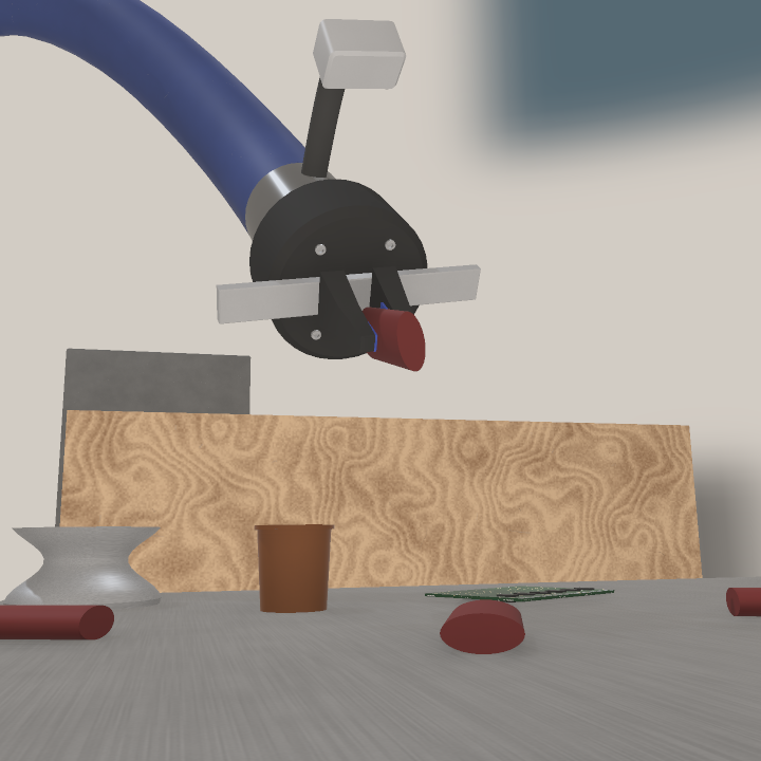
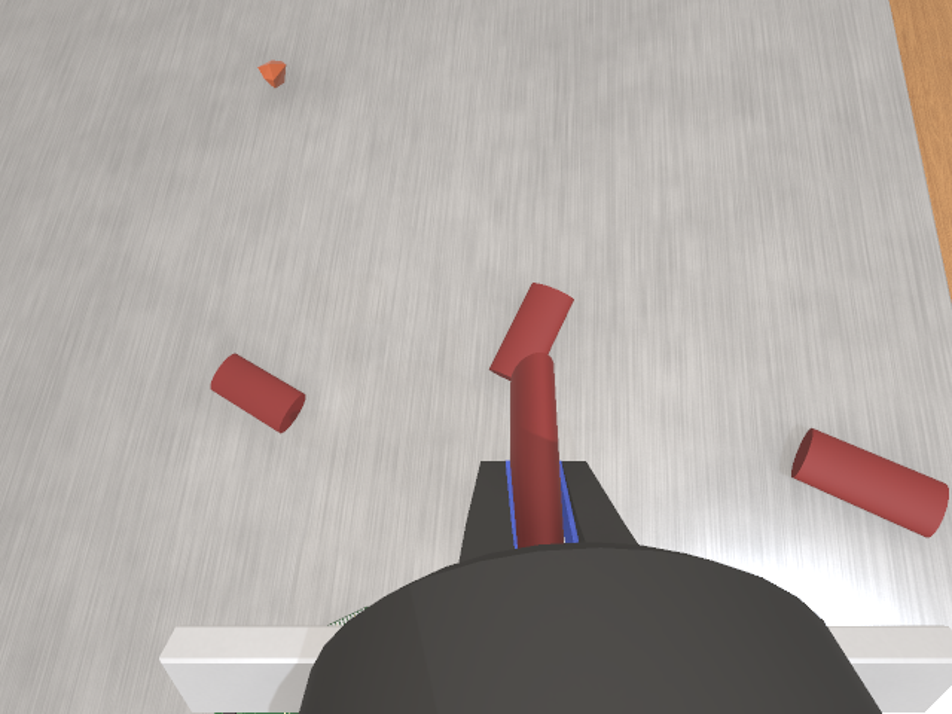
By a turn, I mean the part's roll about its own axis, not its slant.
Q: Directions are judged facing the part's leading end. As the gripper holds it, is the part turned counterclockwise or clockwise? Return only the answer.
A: counterclockwise
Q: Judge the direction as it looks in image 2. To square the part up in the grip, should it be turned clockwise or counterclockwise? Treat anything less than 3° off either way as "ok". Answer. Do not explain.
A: counterclockwise
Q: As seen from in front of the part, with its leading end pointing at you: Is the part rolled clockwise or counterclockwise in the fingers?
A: counterclockwise
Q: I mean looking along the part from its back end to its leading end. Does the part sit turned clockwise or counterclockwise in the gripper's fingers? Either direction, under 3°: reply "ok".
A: clockwise
